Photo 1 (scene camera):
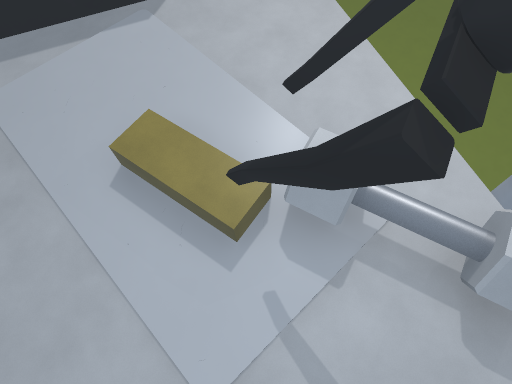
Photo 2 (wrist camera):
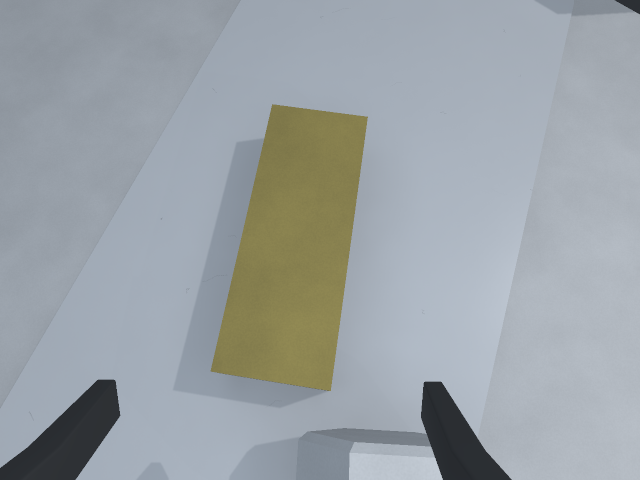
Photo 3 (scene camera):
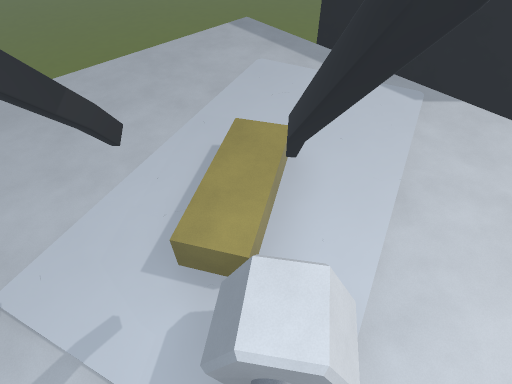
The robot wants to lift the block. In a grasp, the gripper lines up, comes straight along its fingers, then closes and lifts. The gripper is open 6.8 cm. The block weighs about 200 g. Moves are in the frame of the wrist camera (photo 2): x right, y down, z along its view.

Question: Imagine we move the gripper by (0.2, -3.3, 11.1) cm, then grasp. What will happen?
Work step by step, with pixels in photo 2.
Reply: Open fingertips: (230, 245) and (369, 246)
Their height above the table: 2.6 cm
Way in: clear.
The fingers overlap it by 0.9 cm from their tips.
Width at the pads: 5.4 cm
Once gripped, the pads press on it about 10° from head-on.
Weight: about 200 g
Center of mass: (299, 240)
The pads can hold that.
Answer: It's held firmly, and lifts cleanly.

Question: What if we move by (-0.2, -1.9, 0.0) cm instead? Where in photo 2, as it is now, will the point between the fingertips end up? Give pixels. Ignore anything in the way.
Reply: (263, 313)

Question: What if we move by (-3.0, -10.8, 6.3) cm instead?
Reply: (211, 47)

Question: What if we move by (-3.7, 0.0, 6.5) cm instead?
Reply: (193, 334)
